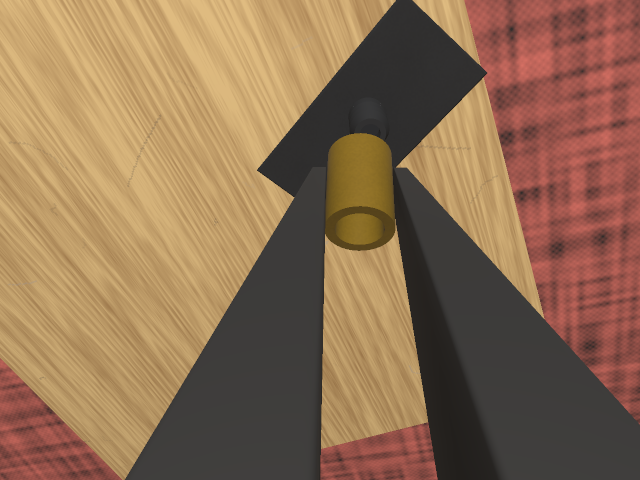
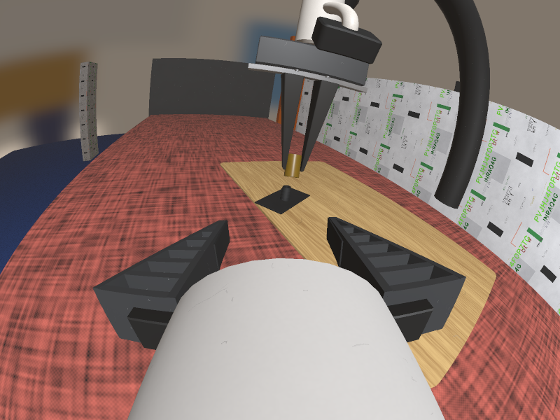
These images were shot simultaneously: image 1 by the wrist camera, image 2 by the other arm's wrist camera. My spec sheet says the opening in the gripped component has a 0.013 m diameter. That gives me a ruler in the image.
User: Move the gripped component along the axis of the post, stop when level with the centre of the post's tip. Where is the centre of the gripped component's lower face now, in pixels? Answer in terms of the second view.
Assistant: [289, 186]
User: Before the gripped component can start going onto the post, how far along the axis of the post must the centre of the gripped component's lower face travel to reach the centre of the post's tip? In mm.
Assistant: 12.2 mm
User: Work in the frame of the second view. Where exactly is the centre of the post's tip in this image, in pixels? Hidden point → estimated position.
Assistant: [287, 186]
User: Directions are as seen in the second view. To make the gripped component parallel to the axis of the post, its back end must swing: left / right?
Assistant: Right
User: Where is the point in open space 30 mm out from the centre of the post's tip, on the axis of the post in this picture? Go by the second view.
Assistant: [291, 163]
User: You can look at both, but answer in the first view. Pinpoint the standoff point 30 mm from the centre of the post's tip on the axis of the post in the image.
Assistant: [377, 175]
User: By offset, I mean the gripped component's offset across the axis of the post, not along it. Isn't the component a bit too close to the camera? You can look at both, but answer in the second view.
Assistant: No
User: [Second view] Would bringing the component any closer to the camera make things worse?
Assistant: No
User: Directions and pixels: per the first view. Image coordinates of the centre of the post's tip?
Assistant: [370, 133]
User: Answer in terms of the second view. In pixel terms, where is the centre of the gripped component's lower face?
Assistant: [291, 176]
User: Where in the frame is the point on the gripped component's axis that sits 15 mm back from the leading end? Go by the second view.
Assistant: [293, 164]
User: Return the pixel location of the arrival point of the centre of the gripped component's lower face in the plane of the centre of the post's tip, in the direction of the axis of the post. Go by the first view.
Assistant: [357, 141]
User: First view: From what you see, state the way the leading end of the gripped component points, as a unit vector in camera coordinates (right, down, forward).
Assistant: [0.05, -0.79, 0.61]
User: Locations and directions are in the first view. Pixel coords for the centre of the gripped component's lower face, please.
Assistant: [359, 156]
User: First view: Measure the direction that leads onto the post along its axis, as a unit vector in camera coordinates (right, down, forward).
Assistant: [0.02, -0.53, 0.85]
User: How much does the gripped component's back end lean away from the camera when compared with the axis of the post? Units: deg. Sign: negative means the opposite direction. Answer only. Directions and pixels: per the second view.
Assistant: 20
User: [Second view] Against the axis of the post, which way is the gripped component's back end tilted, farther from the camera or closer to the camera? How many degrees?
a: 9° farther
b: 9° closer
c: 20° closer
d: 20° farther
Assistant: d
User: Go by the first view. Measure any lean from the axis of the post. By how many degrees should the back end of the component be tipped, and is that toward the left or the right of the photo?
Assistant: 5°, toward the right.
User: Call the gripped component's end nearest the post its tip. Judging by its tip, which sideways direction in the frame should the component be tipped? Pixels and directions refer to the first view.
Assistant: Left
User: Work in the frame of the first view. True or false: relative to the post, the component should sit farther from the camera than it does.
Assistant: False
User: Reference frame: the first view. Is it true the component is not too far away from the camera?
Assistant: No
